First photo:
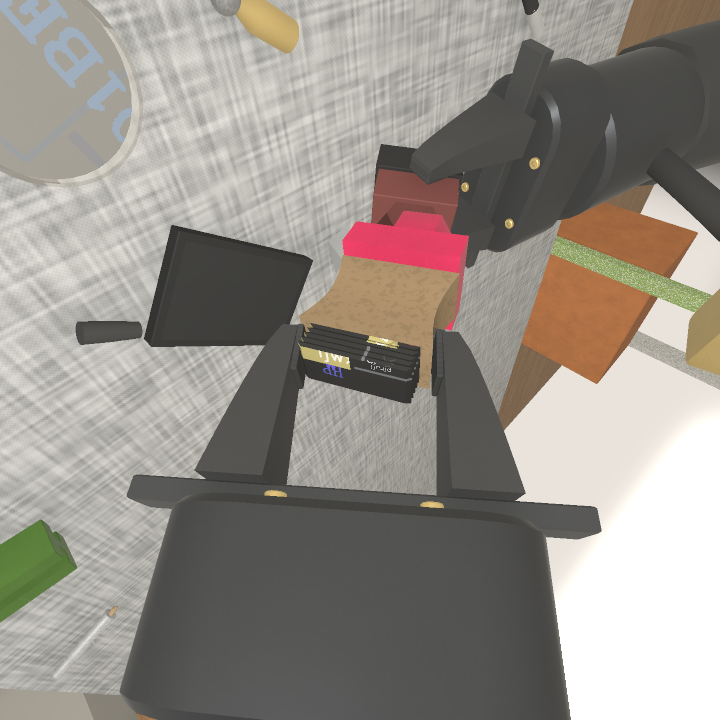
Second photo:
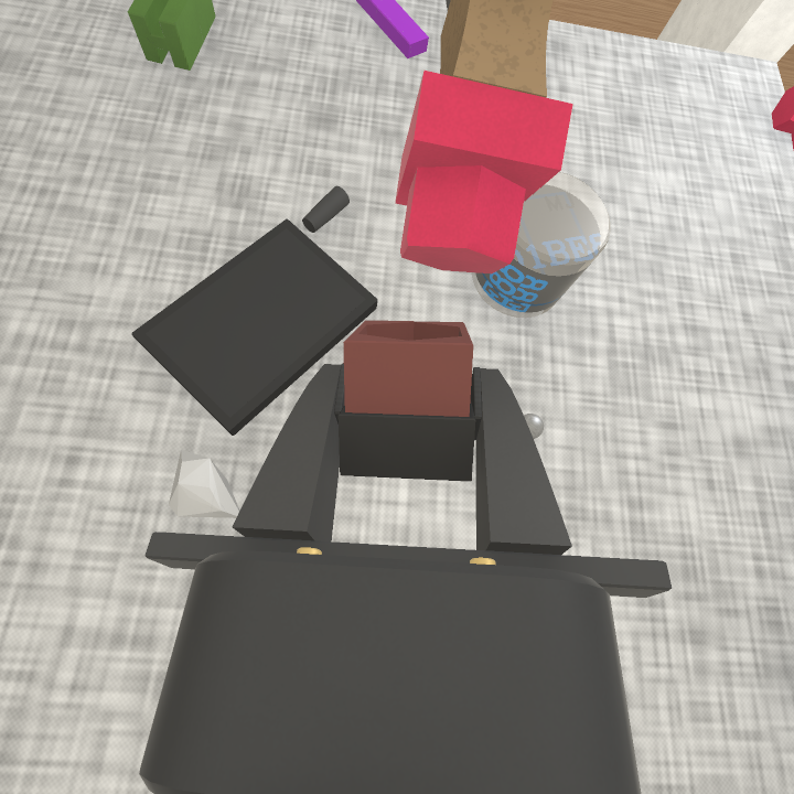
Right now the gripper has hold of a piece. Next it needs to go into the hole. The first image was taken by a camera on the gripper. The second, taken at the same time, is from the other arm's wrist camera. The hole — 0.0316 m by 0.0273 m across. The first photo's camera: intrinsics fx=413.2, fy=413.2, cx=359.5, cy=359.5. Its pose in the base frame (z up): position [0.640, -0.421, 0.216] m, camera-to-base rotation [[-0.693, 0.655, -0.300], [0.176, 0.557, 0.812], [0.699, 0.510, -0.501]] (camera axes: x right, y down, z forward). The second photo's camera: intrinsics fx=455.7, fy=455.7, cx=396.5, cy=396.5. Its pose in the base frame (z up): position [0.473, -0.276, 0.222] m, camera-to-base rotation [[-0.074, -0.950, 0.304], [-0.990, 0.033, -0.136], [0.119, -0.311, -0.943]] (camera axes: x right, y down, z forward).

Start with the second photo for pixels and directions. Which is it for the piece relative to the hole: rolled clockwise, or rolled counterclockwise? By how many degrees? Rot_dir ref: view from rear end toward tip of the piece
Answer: 9° counterclockwise
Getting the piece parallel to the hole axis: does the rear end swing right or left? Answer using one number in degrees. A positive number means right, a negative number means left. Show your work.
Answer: Tip at [453, 260]
50 mm back along its center line: [486, 53]
If it were straight, that would be at [463, 24]
The difference has a component of 27.4 px right
At about 4.34 px/mm, that's 27.4 / 4.34 = 6.3 mm
Its rear end leans asin(6.3 / 50) = 7° that way, so its tip points left
Final answer: -7
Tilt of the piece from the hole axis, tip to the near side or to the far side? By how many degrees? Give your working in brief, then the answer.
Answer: If it were straight, the piece would be seen about 89° from end-on
It's seen about 102° from end-on
Its rear end leans 102 - 89 = 13° to the far side, so its tip points to the near side
Final answer: 13° to the near side
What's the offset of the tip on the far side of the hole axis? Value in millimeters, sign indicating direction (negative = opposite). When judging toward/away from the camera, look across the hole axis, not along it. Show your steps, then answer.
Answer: The second photo: tip at [453, 260], hole at [411, 330]
The first photo: tip at [422, 241], hole at [409, 230]
Let g be the gap along the axis, d the offset away from the second photo's camera, and s the offset to the right in the second photo
s ≈ 10.5 mm
In the second photo it looks 17.6 mm out along the axis: 0.99 g + 0.16 d - 0.01 s = 17.6
In the first photo it looks 5.6 mm across the axis (right is positive): -1.0 d + 0.03 s = 5.6
Solving: g = 18.7 mm, d = -5.3 mm
Final answer: -5.3
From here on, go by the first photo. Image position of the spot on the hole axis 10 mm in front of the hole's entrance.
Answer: [407, 245]
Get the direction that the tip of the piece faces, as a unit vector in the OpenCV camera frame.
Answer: [0.37, -0.70, 0.61]
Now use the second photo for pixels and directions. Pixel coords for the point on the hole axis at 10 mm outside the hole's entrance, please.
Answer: [412, 293]
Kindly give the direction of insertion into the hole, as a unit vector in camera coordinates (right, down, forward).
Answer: [-0.01, 0.95, 0.30]
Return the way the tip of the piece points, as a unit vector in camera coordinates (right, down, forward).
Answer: [-0.15, 0.98, 0.09]
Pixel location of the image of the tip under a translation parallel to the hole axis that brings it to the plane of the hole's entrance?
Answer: [449, 334]
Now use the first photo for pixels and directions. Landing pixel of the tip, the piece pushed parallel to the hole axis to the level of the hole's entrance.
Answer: [425, 212]
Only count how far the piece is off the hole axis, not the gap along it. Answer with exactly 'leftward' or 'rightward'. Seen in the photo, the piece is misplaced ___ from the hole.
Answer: rightward
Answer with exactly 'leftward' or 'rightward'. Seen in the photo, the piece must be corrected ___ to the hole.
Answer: leftward
